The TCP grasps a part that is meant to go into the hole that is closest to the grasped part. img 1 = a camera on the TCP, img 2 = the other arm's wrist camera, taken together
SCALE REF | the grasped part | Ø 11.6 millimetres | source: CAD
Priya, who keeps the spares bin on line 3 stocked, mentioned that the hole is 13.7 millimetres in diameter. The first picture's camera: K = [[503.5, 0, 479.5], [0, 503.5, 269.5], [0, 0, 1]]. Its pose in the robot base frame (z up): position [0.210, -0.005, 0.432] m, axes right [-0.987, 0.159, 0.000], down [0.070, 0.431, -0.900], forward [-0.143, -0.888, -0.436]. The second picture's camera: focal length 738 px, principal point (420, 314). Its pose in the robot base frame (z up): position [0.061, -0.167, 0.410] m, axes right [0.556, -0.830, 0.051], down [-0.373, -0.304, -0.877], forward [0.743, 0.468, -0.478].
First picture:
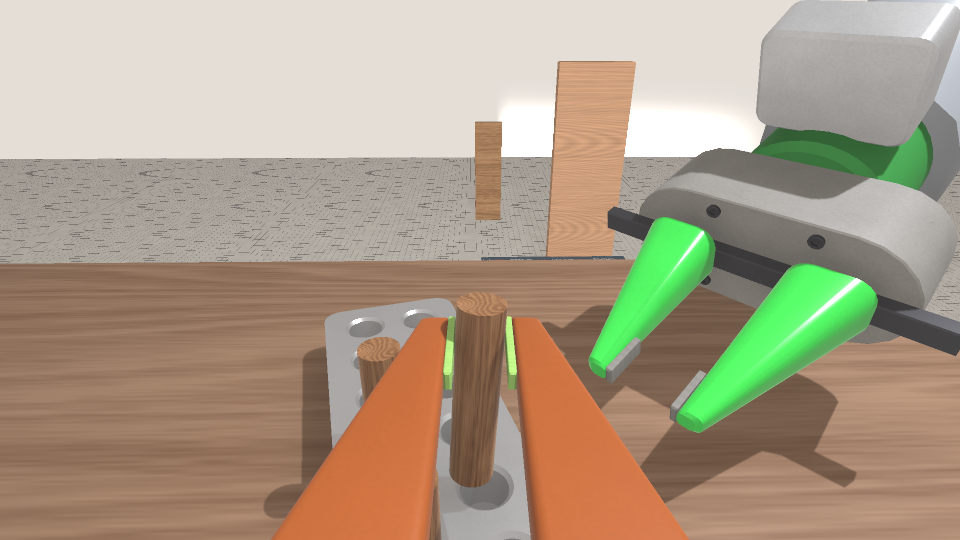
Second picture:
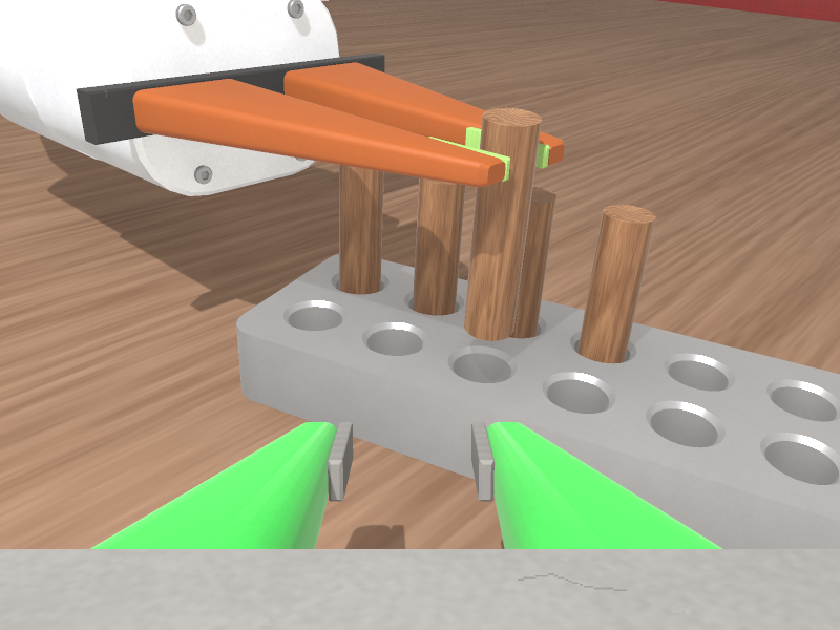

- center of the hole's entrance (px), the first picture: (484, 485)
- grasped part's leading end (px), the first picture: (471, 470)
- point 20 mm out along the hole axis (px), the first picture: (484, 429)
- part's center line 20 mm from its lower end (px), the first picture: (475, 409)
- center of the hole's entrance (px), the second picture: (482, 363)
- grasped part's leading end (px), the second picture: (488, 326)
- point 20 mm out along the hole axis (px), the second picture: (490, 287)
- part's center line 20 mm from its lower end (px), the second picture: (497, 250)
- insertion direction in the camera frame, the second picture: [-0.05, 0.88, 0.48]
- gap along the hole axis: 8 mm
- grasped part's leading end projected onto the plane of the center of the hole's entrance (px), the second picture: (485, 355)
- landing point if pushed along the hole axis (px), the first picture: (471, 490)
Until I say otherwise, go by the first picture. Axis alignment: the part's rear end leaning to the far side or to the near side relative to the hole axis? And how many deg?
2 deg to the far side
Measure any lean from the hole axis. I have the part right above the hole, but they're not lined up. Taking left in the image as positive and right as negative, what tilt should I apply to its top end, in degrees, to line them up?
3°
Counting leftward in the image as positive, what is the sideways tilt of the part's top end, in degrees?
-3°
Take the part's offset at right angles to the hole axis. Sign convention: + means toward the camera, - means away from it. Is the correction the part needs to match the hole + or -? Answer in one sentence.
The correction is -.
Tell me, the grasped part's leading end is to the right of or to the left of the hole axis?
left
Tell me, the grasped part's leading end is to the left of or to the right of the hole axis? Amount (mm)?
4 mm left
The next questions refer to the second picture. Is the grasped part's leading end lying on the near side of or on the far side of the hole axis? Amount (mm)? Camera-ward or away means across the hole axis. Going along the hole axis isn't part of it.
4 mm to the far side
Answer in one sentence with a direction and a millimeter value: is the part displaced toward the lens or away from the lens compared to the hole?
It is displaced 4 mm away from the lens.
